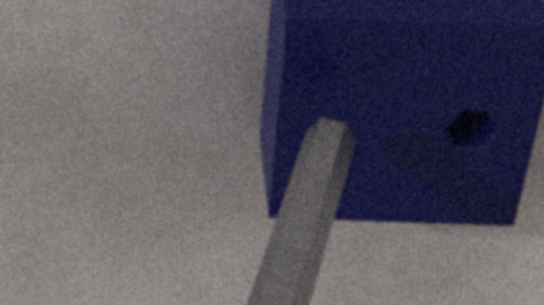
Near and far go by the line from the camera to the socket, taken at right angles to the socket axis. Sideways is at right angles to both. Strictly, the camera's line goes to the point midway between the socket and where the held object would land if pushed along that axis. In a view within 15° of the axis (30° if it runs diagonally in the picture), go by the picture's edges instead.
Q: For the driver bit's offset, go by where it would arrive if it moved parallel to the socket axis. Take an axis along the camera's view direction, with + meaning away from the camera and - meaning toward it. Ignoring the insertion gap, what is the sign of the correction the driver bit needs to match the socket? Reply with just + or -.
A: +
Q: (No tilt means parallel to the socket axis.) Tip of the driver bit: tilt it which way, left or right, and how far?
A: 20° to the left
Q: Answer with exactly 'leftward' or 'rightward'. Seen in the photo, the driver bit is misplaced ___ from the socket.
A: leftward
